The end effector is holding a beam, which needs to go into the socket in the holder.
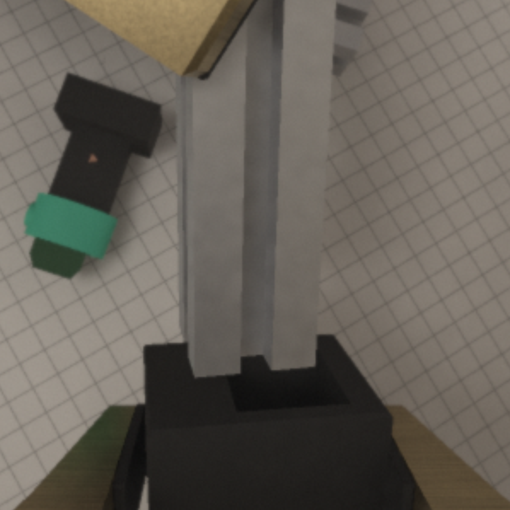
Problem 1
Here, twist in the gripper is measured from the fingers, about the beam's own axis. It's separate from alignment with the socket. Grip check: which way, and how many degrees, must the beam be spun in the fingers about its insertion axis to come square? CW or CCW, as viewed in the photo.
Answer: CW 29.0°
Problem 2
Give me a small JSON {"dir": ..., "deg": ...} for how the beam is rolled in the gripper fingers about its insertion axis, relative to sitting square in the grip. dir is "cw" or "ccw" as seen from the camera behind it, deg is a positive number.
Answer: {"dir": "ccw", "deg": 29.0}
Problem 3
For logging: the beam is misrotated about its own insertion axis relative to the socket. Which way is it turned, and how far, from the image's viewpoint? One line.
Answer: counterclockwise 3.1 degrees
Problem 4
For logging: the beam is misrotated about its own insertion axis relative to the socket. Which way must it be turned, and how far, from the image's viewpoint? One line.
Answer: clockwise 3.1 degrees
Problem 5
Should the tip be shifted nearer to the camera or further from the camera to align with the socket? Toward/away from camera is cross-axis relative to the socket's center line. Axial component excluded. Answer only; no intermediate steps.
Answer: Further
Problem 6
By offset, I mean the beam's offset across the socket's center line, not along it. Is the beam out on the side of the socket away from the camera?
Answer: No
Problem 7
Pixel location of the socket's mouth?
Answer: (281, 378)
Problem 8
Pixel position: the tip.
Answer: (242, 344)
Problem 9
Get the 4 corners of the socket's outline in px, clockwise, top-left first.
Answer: (220, 356), (317, 350), (351, 403), (236, 412)
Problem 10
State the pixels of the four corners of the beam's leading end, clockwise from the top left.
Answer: (179, 325), (280, 317), (314, 366), (194, 377)
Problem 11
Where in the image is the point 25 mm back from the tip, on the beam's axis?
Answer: (244, 206)
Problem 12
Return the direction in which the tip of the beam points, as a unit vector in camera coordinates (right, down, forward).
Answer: [-0.01, 0.96, 0.29]
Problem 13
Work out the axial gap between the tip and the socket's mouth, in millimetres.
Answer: 11.9
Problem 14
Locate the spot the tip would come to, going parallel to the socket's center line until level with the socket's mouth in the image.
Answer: (241, 403)
